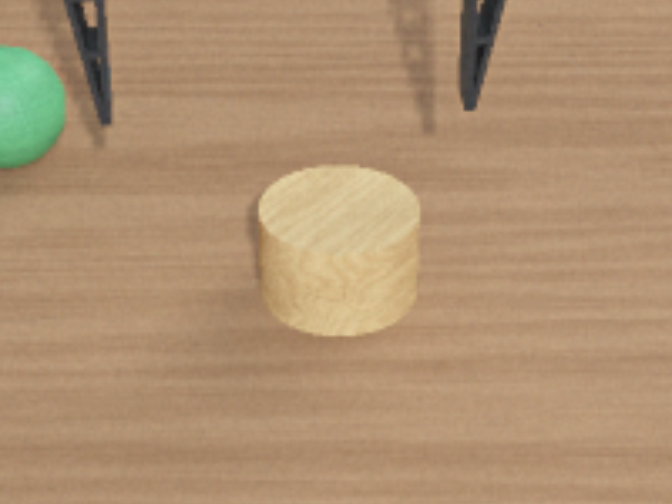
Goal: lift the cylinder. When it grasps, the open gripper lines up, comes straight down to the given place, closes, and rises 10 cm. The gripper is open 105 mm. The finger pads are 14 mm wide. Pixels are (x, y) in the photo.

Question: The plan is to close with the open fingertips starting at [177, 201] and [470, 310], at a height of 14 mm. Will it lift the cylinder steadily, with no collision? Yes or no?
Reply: Yes
